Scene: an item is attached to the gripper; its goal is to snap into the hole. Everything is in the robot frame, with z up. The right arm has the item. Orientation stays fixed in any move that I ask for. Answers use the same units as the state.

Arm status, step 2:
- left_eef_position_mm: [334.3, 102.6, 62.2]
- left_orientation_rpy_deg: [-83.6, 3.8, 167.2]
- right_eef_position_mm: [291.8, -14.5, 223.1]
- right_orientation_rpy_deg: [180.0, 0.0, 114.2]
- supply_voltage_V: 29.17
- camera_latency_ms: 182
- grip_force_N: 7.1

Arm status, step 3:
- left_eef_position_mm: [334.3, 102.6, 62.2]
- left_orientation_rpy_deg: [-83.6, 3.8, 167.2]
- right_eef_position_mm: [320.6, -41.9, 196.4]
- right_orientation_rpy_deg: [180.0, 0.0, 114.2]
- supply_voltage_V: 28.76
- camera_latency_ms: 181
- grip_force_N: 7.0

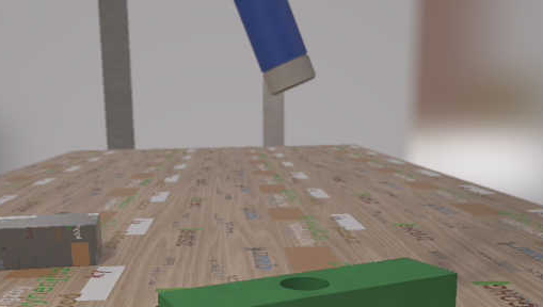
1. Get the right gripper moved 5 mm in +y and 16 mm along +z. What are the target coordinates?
[320.6, -36.9, 212.4]
